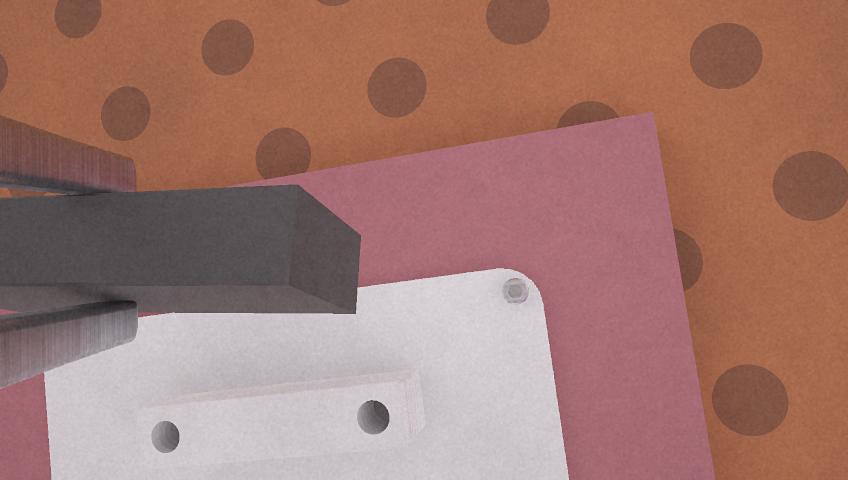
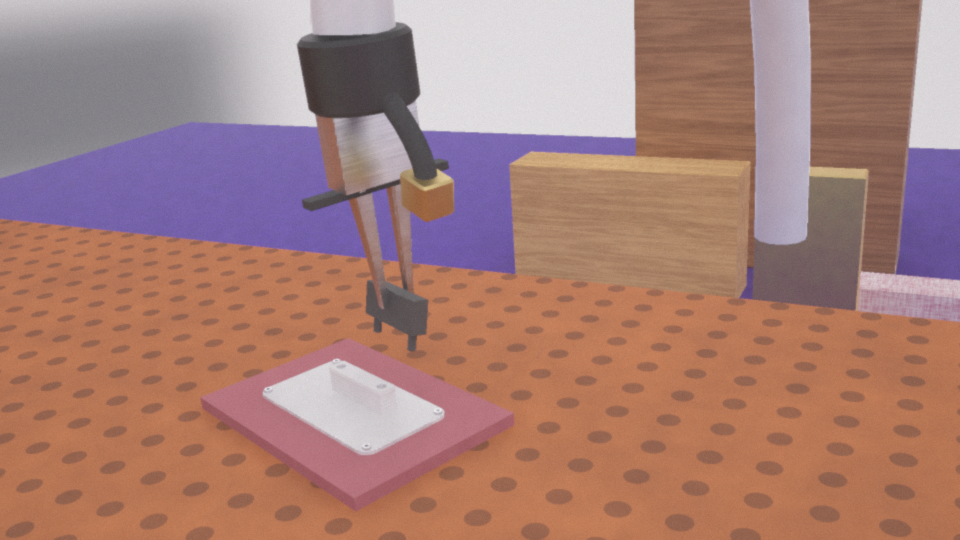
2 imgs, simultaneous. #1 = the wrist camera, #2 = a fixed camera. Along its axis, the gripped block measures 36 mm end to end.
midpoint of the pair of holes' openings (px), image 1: [265, 427]
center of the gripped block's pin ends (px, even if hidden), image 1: [221, 289]
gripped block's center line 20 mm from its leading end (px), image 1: [150, 266]
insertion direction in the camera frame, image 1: [0.20, 0.07, 0.98]
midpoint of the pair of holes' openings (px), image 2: [361, 376]
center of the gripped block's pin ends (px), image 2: [394, 340]
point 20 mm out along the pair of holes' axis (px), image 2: [357, 349]
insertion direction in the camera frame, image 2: [0.07, 0.94, 0.35]
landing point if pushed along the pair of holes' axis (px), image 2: [396, 362]
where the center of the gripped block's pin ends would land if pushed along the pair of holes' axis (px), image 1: [262, 288]
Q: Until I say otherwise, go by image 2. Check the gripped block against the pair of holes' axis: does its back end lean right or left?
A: right
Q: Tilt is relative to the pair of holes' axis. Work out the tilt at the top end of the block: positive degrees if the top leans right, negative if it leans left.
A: +9°
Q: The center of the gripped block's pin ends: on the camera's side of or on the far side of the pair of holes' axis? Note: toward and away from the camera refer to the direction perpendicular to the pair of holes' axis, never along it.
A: far side
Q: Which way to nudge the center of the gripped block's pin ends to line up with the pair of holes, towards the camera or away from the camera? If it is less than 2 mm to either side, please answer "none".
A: towards
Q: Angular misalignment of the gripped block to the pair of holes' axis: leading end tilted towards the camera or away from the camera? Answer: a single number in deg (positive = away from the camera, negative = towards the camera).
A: -7
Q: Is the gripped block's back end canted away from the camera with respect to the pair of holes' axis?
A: yes
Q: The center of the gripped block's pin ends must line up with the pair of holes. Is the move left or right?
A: left
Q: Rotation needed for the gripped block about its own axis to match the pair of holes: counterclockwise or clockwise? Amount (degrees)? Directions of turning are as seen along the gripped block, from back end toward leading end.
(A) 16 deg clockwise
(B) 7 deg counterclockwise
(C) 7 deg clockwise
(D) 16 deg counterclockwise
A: B
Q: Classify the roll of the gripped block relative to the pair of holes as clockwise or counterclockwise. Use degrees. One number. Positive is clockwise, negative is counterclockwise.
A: +7
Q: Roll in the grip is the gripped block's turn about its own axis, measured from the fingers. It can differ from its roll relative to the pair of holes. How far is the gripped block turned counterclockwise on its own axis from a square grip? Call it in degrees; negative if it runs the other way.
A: 0
